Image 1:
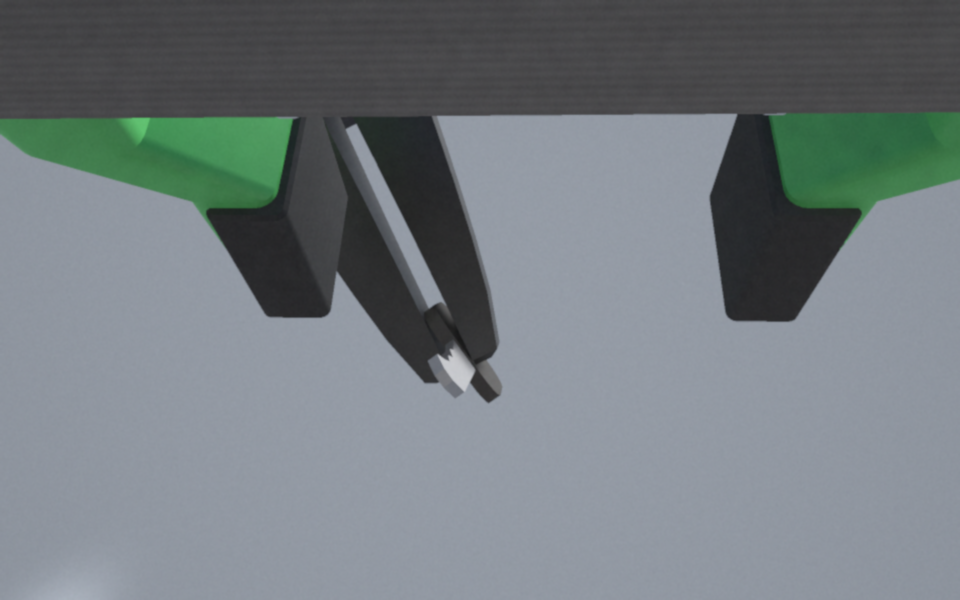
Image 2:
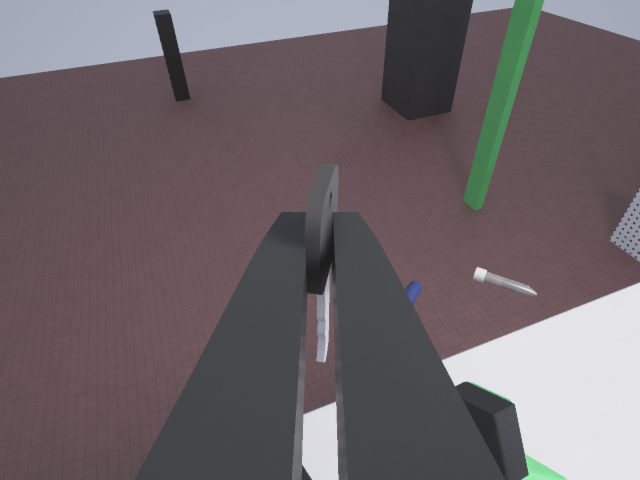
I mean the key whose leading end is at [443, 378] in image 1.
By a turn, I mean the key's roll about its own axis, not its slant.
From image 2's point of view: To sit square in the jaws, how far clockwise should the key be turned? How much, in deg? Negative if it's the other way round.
-10
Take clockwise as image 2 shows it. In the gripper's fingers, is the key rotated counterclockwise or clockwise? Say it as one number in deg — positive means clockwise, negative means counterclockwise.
10
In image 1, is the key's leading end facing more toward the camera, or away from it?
toward
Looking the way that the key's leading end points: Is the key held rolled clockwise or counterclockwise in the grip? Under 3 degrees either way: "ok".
clockwise
